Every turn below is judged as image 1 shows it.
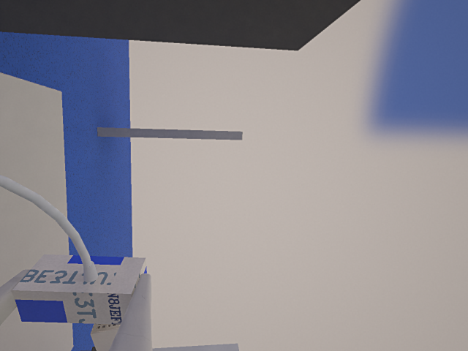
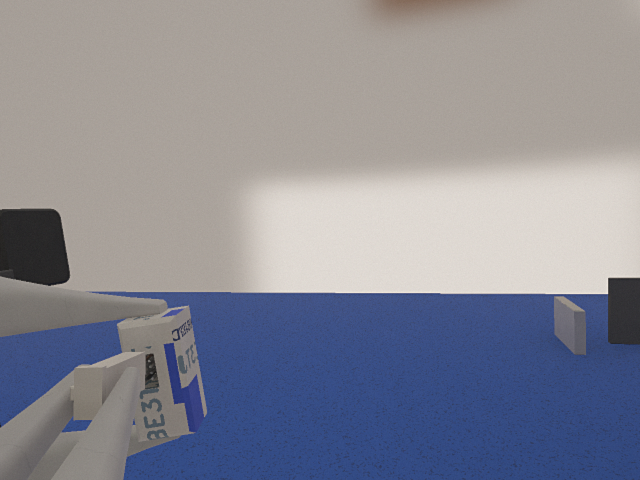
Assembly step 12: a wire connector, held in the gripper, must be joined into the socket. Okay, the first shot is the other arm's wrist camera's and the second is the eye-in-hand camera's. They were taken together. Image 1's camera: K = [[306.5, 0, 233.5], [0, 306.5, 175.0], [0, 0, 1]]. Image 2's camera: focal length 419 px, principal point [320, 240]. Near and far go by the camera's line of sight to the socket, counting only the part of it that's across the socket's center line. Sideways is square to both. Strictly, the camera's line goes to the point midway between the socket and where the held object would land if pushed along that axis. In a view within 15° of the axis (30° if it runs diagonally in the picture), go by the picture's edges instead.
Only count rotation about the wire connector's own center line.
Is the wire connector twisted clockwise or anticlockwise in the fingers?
Clockwise
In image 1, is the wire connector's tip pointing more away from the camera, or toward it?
Toward
